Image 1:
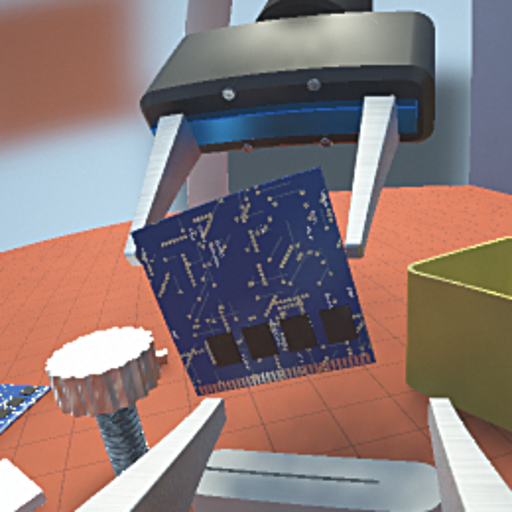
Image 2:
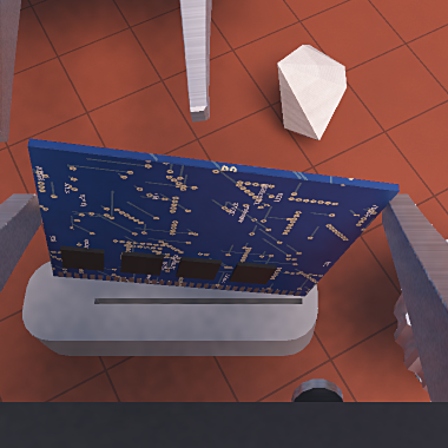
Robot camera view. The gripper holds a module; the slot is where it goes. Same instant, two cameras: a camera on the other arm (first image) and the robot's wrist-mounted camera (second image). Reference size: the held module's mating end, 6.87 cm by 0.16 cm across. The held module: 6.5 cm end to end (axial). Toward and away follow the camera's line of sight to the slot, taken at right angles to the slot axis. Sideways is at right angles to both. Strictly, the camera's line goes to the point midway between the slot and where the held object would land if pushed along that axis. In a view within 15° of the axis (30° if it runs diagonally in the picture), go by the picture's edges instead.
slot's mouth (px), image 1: [287, 475]
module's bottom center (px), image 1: [280, 379]
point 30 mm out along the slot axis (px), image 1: [277, 406]
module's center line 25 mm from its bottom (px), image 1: [256, 314]
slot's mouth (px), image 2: [198, 300]
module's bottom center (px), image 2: [184, 284]
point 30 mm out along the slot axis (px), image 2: [187, 267]
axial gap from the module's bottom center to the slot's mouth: 36.5 mm
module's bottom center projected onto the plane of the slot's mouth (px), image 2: [198, 322]
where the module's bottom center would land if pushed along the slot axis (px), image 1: [291, 463]

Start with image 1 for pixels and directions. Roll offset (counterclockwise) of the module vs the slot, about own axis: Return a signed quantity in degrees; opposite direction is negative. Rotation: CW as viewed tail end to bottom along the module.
0.0

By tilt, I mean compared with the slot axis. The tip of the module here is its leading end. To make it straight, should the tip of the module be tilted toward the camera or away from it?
The tip should be tilted 4.7° away from the camera.

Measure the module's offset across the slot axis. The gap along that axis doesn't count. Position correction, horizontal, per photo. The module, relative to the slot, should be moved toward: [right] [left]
Left

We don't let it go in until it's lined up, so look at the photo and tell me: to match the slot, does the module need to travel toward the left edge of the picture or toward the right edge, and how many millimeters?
Toward the left edge, 2.1 mm

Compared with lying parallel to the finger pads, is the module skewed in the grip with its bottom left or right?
right

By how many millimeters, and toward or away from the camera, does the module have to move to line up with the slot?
7.2 mm toward the camera.

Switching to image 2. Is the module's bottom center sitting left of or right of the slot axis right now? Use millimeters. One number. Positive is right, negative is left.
-2.3

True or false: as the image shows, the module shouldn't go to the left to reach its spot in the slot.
True
